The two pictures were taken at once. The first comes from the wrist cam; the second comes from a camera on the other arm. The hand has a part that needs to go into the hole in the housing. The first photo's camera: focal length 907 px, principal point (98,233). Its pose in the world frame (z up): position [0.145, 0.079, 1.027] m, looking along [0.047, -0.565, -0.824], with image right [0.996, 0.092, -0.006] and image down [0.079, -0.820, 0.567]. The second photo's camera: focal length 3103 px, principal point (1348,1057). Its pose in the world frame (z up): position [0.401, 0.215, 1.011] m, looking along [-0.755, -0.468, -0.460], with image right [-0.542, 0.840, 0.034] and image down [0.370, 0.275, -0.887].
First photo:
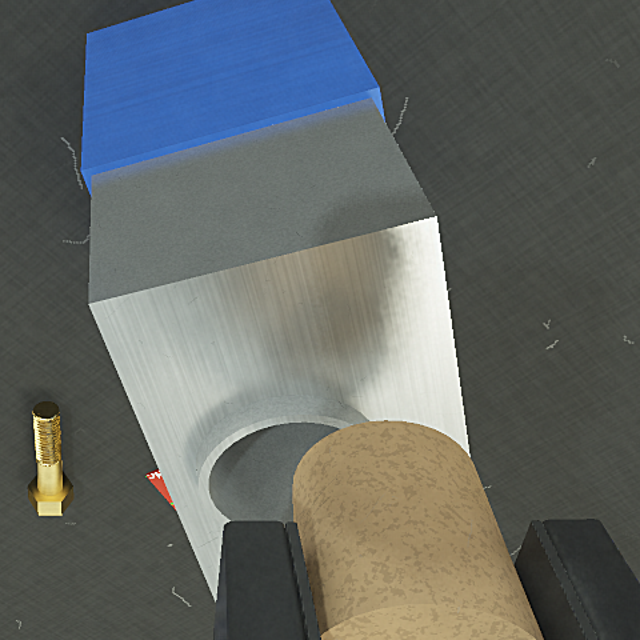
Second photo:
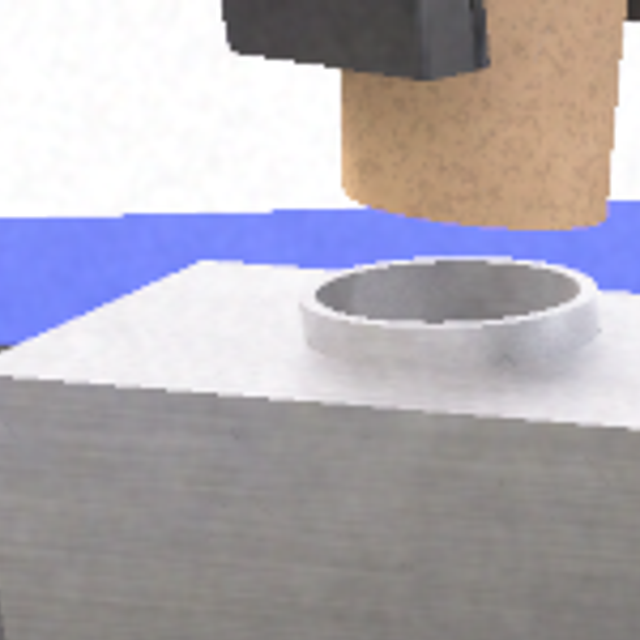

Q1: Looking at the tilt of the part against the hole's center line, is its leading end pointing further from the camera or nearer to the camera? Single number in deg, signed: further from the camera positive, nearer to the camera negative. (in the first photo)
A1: 5

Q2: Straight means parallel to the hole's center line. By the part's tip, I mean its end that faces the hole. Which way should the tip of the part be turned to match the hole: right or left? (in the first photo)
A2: Left

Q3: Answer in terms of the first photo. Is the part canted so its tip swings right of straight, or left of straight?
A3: Right

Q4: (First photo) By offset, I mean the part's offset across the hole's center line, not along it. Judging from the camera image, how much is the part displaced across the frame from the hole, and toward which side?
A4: 12.5 mm toward the right

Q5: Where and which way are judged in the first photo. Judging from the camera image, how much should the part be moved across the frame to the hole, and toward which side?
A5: 12.5 mm toward the left

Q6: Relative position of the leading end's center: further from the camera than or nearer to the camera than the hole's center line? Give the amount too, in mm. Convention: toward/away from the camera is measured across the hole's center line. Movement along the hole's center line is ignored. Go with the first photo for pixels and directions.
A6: 9.5 mm nearer

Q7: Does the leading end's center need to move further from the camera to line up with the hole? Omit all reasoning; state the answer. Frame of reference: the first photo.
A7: Yes
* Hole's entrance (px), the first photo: (292,481)
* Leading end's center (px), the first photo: (383,487)
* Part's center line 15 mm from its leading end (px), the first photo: (401,578)
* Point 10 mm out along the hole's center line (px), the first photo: (303,535)
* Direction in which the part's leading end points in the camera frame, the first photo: [0.12, -0.51, 0.85]
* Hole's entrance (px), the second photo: (449,290)
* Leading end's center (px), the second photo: (476,203)
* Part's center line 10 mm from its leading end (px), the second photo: (479,96)
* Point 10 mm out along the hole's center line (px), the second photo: (439,190)
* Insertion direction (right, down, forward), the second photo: [-0.03, 0.89, 0.46]
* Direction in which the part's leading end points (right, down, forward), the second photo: [-0.14, 0.91, 0.39]
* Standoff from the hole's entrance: 11.9 mm
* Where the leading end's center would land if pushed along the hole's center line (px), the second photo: (487,327)
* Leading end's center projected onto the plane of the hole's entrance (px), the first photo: (363,423)

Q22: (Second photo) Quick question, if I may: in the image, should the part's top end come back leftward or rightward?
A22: It should come back 7° leftward.
